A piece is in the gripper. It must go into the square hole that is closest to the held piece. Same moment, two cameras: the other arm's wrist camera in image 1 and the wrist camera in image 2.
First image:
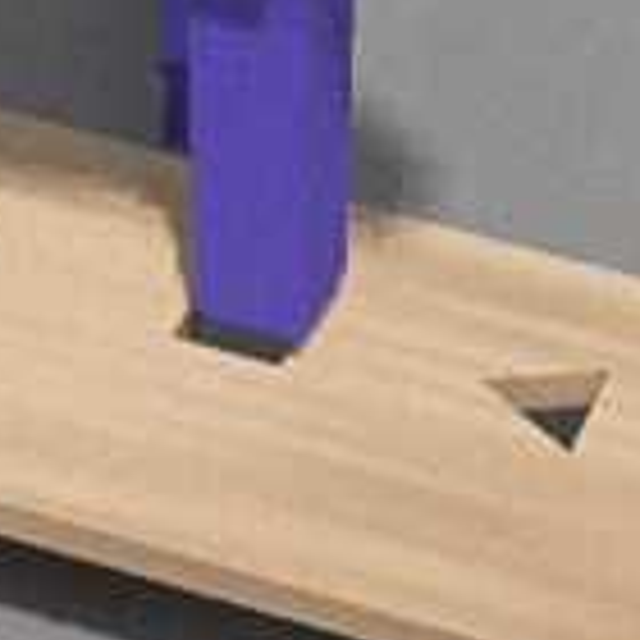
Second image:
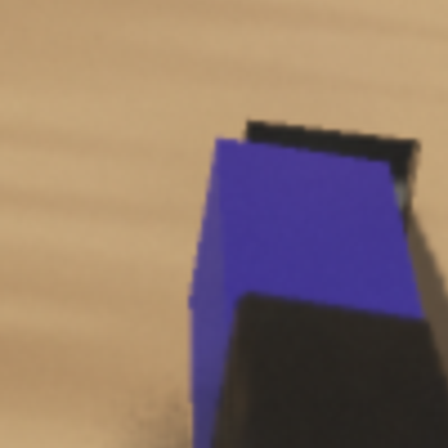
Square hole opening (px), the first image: (246, 317)

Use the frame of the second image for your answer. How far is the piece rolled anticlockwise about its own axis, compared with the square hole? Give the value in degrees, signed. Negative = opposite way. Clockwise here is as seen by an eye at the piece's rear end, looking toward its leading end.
-2

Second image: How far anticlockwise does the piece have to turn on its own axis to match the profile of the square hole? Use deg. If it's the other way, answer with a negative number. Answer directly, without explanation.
+2
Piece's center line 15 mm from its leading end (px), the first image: (271, 122)

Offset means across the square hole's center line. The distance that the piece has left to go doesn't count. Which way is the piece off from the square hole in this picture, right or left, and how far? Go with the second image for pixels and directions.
Left, 1.8 mm
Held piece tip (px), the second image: (287, 230)
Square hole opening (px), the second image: (322, 211)

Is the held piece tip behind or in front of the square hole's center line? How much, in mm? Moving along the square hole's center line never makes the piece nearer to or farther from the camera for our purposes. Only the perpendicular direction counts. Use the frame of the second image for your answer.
0.3 mm in front
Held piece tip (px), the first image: (270, 290)
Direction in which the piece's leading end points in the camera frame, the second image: [0.08, -0.25, 0.96]
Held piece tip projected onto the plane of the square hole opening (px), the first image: (270, 322)

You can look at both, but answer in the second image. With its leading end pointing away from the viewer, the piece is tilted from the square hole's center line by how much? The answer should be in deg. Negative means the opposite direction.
+2
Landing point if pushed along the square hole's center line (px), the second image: (286, 210)
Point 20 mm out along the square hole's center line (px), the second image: (341, 370)
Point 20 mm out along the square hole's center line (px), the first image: (250, 89)
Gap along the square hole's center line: 3.0 mm
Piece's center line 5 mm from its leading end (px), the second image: (291, 265)
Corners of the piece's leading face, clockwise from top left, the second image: (216, 136), (388, 163), (358, 323), (188, 297)
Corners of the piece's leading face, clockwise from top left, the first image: (241, 240), (346, 271), (301, 341), (194, 309)
